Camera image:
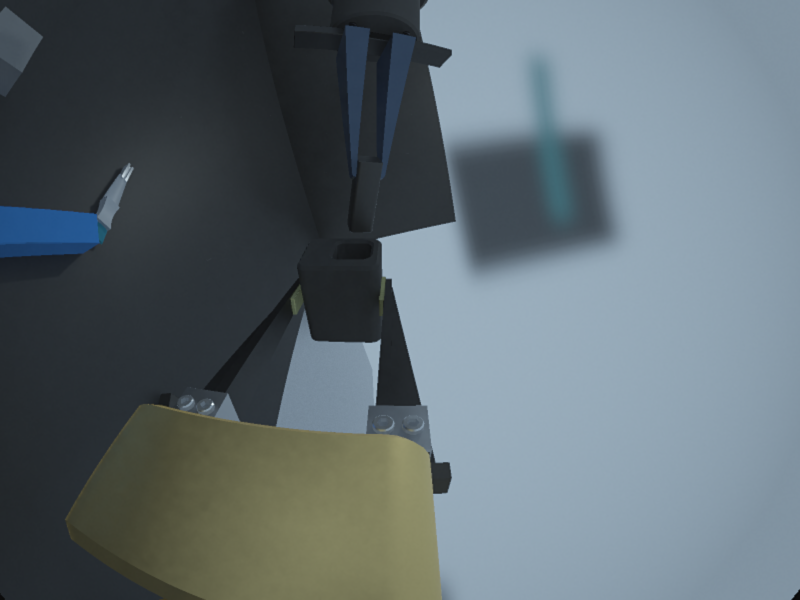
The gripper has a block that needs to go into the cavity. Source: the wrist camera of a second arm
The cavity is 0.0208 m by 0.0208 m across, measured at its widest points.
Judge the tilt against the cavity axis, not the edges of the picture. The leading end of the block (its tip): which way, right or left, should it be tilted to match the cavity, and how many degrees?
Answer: Right, 8.8°
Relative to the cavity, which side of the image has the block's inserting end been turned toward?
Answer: Left
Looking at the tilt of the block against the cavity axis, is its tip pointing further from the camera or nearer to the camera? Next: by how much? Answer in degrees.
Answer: 3.7 degrees further
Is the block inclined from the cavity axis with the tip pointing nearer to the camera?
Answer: No
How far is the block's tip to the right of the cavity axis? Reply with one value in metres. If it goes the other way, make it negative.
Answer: 0.0049
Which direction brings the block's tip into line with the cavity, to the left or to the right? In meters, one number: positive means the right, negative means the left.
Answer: -0.0049
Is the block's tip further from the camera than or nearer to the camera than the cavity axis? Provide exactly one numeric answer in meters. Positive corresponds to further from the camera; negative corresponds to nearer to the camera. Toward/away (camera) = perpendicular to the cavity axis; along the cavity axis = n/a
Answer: 0.0257
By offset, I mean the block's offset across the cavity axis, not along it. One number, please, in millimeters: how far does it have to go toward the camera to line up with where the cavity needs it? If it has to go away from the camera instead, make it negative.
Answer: +25.7 mm
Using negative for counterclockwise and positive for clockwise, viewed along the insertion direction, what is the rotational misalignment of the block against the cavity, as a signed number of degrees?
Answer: -15.2°
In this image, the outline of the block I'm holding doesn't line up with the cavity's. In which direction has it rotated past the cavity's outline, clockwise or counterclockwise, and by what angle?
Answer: Counterclockwise, 15.2°.
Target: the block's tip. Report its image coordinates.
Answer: [359, 227]
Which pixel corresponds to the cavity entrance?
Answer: [352, 249]
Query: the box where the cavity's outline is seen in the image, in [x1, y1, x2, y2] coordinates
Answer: [330, 240, 372, 258]
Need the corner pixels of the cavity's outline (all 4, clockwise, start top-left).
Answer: [337, 241], [372, 240], [369, 258], [330, 258]
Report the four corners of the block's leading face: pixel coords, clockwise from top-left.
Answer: [346, 222], [368, 222], [372, 233], [349, 232]
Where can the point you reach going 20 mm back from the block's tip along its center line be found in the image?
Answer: [363, 198]
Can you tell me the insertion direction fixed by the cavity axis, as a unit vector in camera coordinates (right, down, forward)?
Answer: [-0.02, 0.82, 0.57]
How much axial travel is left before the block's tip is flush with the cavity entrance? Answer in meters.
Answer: 0.0017 m
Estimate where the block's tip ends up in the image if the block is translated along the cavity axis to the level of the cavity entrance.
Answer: [359, 230]
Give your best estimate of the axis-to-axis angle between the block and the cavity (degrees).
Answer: 9.5
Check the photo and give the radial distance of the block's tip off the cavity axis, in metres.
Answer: 0.0262
